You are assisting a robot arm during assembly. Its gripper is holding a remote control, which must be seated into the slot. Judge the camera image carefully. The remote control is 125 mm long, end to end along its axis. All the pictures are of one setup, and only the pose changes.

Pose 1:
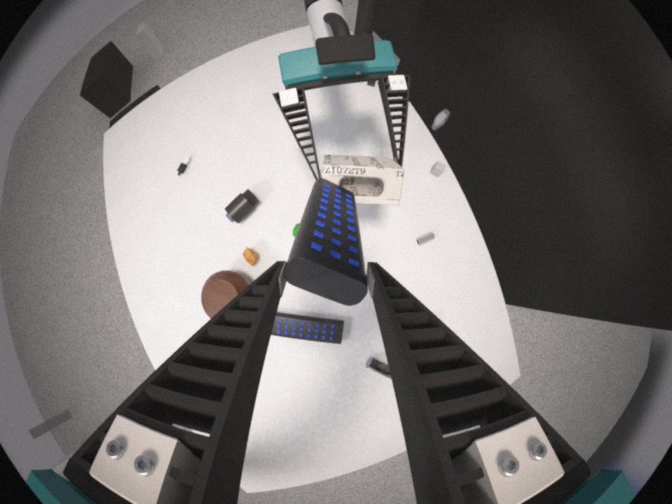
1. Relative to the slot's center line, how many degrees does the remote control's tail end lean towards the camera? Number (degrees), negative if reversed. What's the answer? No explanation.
+1
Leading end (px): (333, 192)
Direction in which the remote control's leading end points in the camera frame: [0.02, -0.54, 0.84]

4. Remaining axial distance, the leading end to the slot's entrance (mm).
Unclear at this size: about 0 to 17 mm. A closer look would help.

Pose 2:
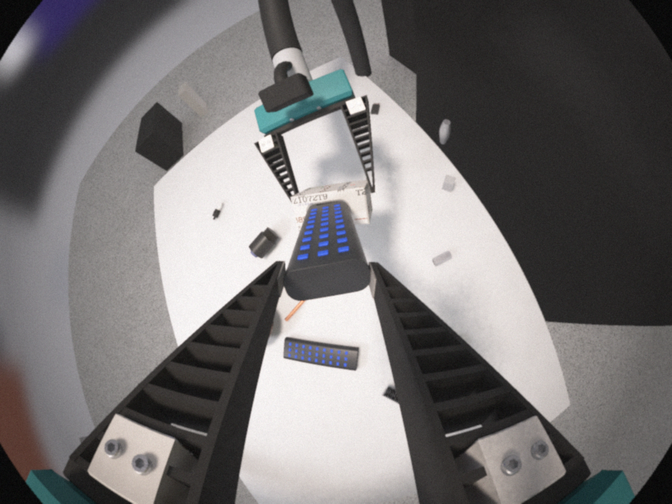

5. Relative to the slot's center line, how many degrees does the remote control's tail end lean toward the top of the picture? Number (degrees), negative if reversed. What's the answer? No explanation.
+1

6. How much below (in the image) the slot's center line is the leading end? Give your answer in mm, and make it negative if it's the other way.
-1.7
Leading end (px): (327, 212)
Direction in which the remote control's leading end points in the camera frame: [-0.03, -0.40, 0.92]

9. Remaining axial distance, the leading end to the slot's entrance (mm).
Unclear at this size: about 1 to 26 mm. A closer look would help.

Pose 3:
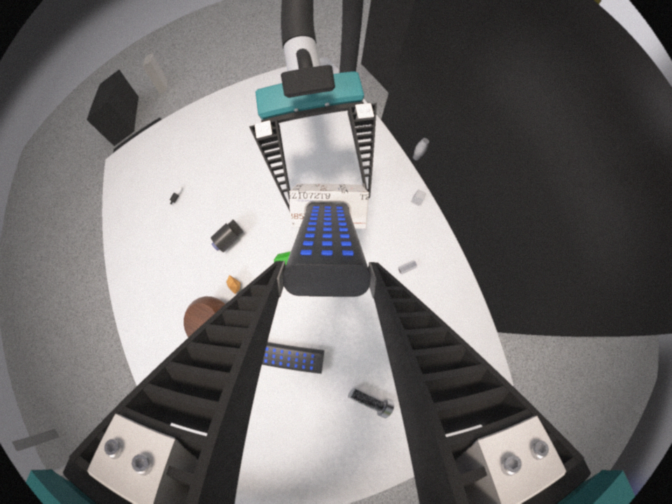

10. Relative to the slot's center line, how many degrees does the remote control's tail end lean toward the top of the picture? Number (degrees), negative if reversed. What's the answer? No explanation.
0

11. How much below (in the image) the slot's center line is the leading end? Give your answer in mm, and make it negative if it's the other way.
0.0
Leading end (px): (327, 212)
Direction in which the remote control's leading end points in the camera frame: [-0.03, -0.40, 0.92]

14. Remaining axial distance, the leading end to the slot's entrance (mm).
Unclear from nearly end-on: about 0 to 19 mm. A side view would help.

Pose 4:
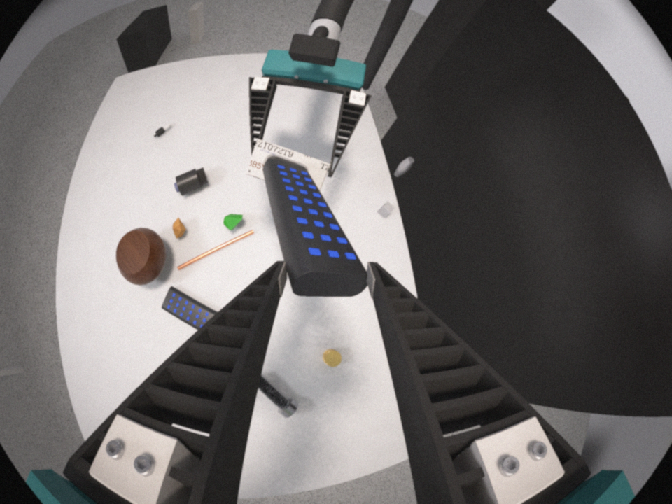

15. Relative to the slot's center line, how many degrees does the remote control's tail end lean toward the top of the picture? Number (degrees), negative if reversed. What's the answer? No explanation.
-23

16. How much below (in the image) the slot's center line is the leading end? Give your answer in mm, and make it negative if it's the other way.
+1.0
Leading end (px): (285, 171)
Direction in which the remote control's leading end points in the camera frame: [-0.33, -0.67, 0.66]

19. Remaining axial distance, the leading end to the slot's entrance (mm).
Unclear from nearly end-on: about 14 to 38 mm. A side view would help.
